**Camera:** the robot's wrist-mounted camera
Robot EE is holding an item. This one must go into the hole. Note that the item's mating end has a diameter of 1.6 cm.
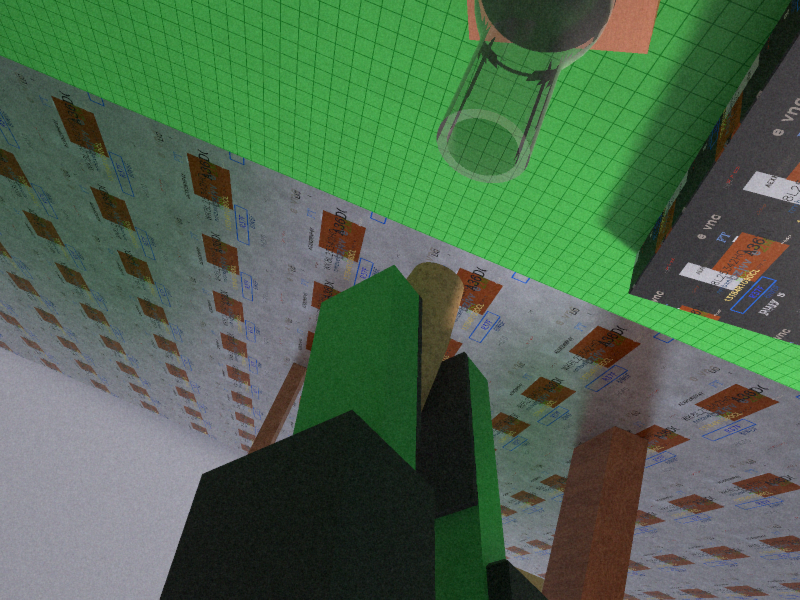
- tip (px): (438, 281)
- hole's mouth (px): (482, 148)
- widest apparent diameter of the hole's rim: 74 px
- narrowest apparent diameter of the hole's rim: 54 px
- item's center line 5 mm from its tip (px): (429, 297)
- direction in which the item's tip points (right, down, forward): [0.39, -0.74, 0.54]
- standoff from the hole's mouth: 24.4 mm
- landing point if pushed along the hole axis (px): (469, 202)
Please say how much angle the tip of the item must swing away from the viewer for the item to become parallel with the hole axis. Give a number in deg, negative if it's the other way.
-4
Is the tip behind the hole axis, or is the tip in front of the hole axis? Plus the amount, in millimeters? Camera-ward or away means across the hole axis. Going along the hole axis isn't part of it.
18.4 mm behind
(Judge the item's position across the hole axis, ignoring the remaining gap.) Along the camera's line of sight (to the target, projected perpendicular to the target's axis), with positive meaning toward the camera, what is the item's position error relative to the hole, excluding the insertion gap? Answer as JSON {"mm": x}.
{"mm": -18.4}
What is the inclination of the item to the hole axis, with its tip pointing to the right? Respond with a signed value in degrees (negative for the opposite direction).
4
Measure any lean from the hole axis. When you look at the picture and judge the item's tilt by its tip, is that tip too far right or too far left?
The tip is too far right.
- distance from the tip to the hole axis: 18.5 mm
